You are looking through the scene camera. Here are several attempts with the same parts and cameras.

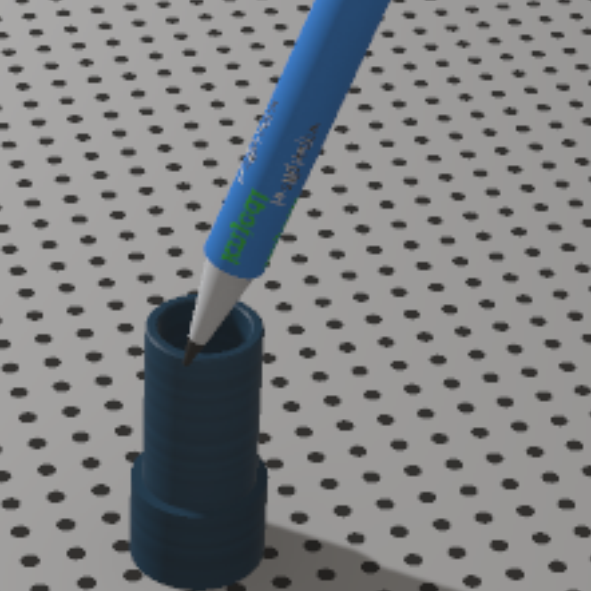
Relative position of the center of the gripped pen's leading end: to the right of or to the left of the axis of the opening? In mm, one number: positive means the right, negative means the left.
-3
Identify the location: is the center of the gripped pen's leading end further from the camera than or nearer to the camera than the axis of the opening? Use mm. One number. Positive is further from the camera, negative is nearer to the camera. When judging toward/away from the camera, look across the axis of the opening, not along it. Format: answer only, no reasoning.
-14
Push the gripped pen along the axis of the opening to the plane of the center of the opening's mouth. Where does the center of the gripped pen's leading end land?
(185, 373)

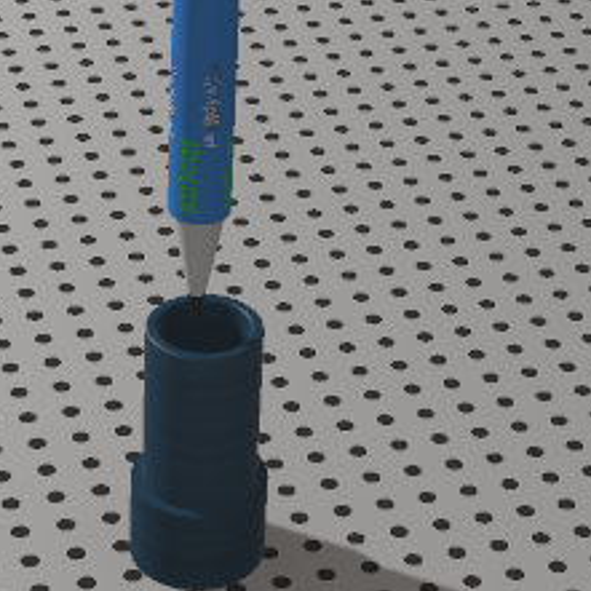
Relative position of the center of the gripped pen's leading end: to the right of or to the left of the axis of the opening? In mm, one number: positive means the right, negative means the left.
-2
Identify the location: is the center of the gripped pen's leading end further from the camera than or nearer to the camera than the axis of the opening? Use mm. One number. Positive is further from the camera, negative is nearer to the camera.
0
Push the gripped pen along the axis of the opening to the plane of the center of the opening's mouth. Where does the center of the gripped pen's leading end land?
(195, 326)

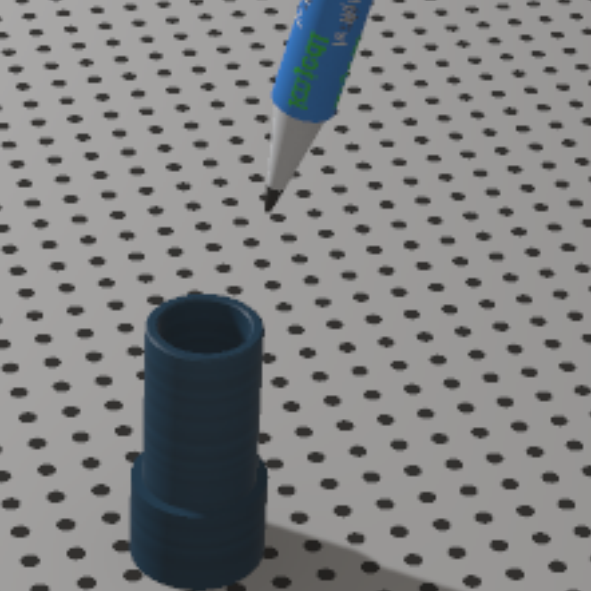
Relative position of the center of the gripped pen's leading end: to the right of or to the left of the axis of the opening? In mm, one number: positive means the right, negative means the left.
10
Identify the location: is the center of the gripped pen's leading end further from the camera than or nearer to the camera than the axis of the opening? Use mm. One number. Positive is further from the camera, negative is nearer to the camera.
-8
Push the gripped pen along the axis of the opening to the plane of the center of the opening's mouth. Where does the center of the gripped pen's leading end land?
(260, 353)

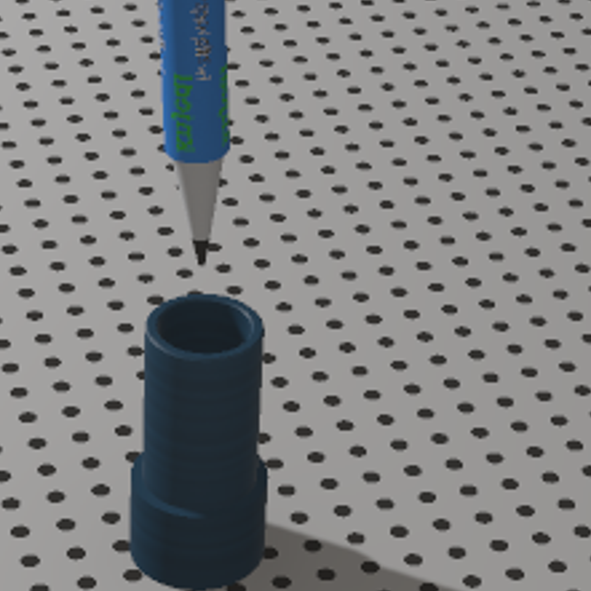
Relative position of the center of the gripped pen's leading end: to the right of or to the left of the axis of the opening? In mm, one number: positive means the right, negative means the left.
-1
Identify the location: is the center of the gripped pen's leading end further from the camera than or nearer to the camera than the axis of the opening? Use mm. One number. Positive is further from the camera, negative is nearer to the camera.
-4
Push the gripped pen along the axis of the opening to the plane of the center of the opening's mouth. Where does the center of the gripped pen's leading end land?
(199, 338)

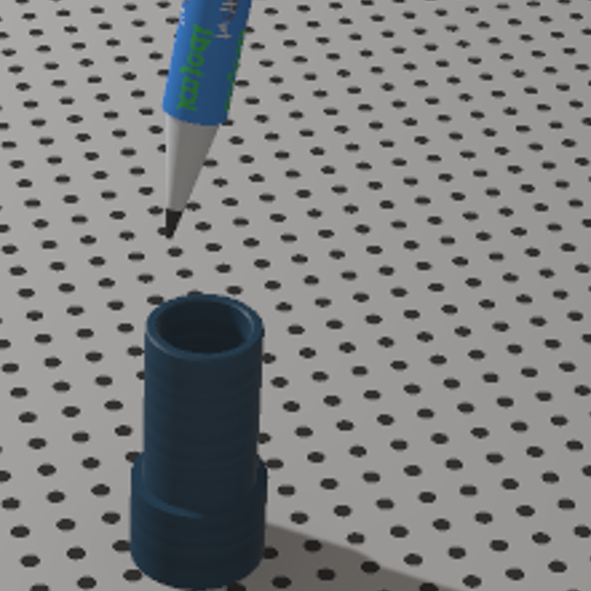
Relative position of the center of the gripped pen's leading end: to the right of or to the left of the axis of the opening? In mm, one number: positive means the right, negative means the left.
-6
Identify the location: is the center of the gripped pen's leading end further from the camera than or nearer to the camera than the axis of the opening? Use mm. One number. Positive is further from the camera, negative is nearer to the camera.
-11
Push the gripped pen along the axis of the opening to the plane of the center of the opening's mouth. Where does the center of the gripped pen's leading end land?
(165, 361)

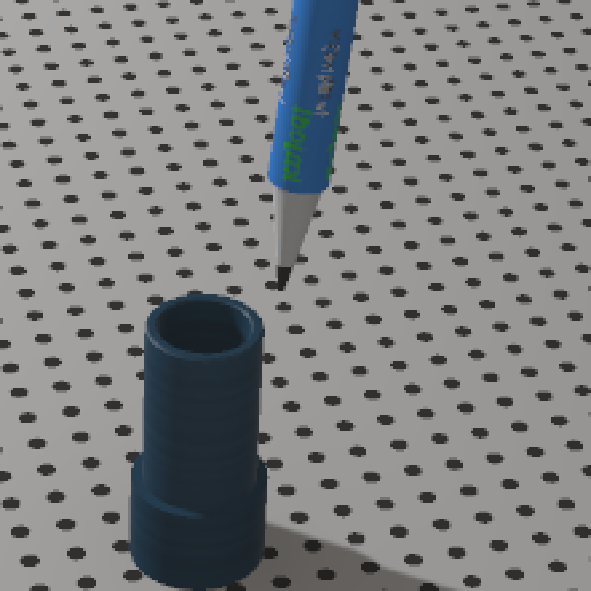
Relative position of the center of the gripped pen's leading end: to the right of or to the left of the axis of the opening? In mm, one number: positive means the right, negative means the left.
13
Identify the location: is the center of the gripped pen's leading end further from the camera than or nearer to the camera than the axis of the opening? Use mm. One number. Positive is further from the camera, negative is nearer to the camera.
6
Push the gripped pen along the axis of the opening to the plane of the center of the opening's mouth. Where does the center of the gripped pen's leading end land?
(280, 309)

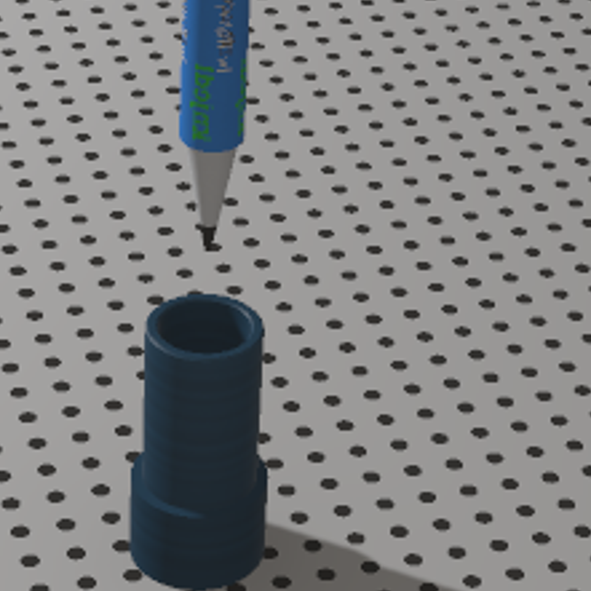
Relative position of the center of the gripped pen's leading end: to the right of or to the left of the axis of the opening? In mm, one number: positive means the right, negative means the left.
0
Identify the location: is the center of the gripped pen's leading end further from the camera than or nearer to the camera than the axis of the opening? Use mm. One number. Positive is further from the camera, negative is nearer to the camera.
0
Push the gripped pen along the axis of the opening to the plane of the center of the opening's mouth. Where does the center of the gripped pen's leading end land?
(205, 325)
